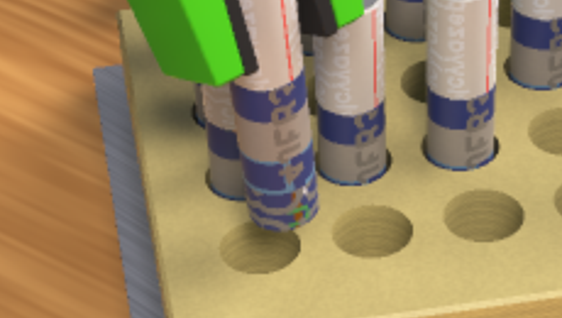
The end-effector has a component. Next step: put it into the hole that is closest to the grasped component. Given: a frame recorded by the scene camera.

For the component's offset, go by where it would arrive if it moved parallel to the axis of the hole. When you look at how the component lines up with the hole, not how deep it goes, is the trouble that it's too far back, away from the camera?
No
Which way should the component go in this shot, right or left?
It should go left.
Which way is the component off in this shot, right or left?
It's off to the right.
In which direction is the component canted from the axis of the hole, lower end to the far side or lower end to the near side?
Far side
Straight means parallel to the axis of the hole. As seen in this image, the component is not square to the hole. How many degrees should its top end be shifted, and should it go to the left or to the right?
3 degrees, to the right
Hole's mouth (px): [260, 246]
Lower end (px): [283, 208]
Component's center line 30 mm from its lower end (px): [262, 43]
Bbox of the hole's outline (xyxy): [219, 220, 300, 274]
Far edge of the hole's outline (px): [258, 220]
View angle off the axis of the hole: 49°
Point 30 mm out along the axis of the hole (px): [247, 83]
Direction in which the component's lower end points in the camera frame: [0.10, 0.65, 0.76]
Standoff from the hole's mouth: 8.2 mm
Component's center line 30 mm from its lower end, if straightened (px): [272, 37]
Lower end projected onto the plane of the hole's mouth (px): [286, 250]
